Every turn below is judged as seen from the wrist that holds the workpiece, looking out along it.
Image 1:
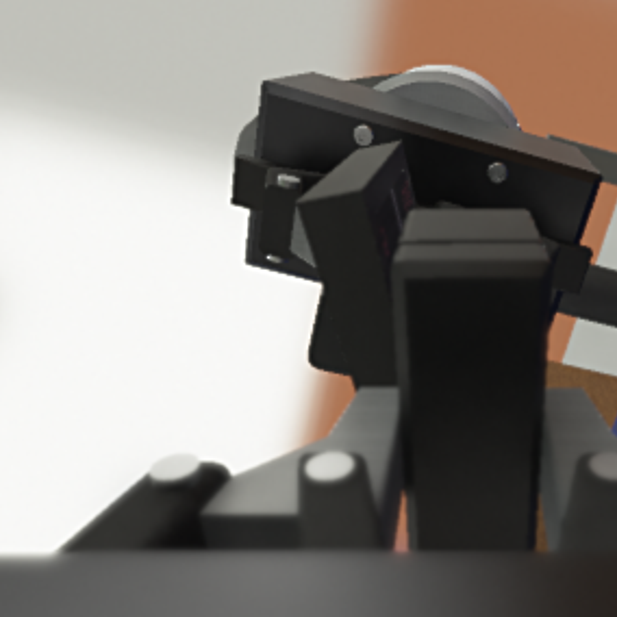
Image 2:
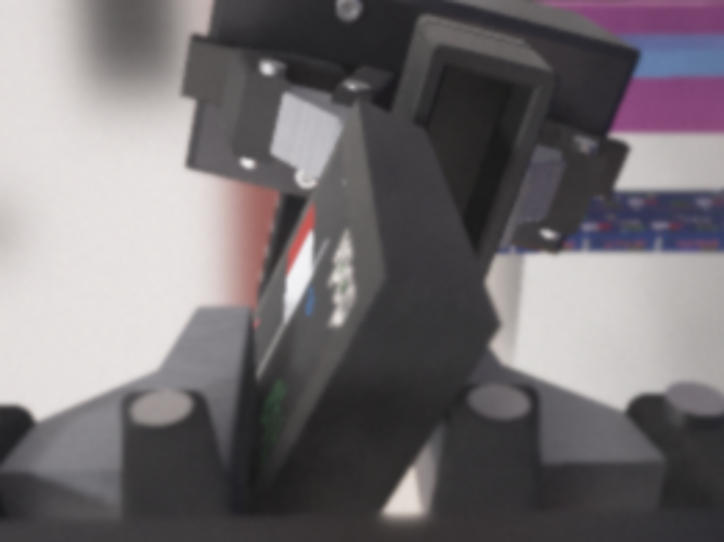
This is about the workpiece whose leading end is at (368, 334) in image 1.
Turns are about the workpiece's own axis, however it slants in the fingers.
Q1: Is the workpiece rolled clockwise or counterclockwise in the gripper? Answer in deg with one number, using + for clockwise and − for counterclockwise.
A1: 26
